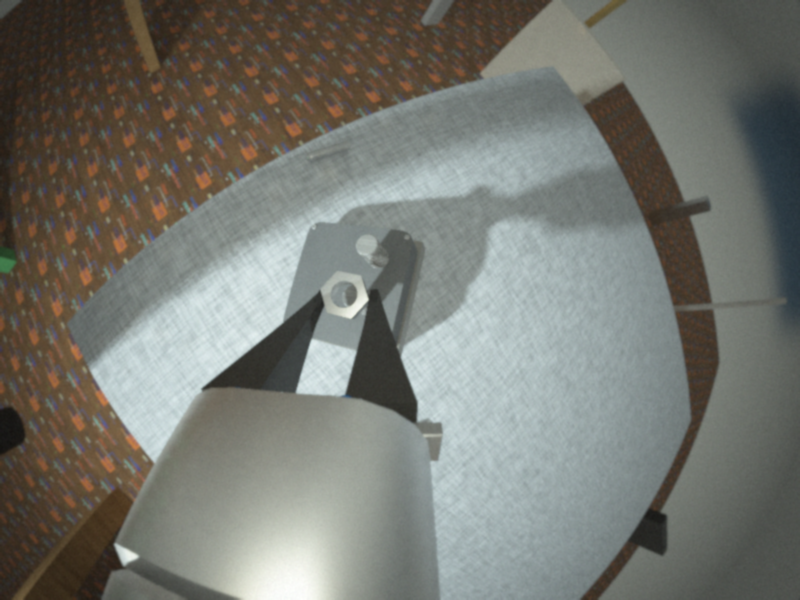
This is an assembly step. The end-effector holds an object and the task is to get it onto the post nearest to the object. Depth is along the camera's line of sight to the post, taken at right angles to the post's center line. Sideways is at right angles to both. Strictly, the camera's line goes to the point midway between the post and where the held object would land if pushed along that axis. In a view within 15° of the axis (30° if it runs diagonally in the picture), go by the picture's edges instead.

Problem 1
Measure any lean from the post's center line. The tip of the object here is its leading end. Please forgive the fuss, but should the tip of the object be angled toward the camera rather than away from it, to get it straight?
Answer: Yes
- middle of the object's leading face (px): [347, 296]
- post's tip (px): [352, 296]
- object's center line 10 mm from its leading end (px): [345, 295]
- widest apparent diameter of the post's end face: 22 px
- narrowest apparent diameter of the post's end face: 20 px
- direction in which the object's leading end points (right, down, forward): [0.00, 0.11, 0.99]
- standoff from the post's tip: 8.2 mm
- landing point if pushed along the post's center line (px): [352, 299]
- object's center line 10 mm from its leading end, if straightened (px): [341, 293]
